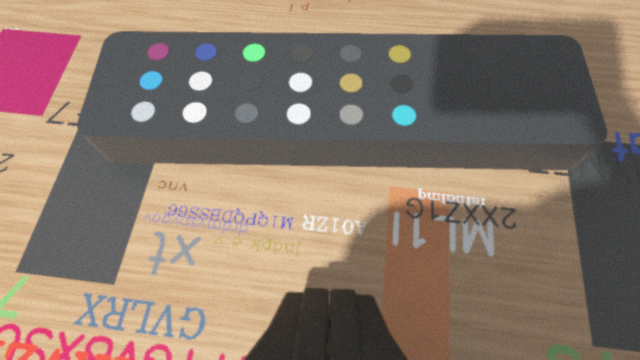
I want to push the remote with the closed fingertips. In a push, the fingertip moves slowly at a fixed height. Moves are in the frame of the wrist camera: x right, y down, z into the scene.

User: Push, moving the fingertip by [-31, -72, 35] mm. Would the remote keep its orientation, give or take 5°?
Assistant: No
